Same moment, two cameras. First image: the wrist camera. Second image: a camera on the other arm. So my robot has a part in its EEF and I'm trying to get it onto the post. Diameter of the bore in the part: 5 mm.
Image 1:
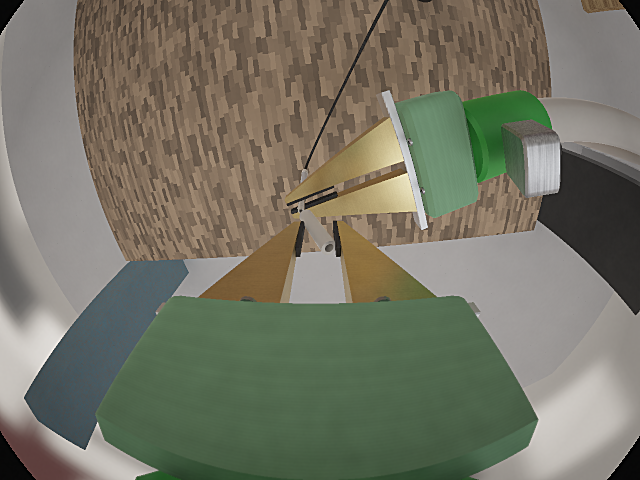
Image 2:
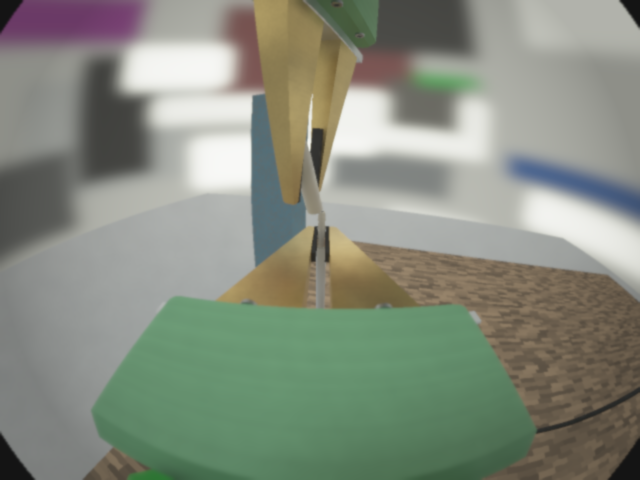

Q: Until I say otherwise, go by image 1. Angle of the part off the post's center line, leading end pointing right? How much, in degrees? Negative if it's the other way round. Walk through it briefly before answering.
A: Leading end at [305, 215]
30 mm back along its center line: [323, 239]
If it were straight, that would be at [304, 238]
The difference has a component of 18.6 px right
At about 1.86 px/mm, that's 18.6 / 1.86 = 10.0 mm
Its back end leans asin(10.0 / 30) = 19° that way, so its leading end points left
Answer: -19
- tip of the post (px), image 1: [300, 210]
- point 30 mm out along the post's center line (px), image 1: [298, 232]
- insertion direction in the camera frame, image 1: [-0.04, -0.46, 0.88]
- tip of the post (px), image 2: [321, 211]
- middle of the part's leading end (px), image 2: [315, 210]
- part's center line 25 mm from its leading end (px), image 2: [304, 169]
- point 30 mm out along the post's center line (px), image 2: [322, 157]
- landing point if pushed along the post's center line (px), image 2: [315, 212]
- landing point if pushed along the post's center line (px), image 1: [305, 214]
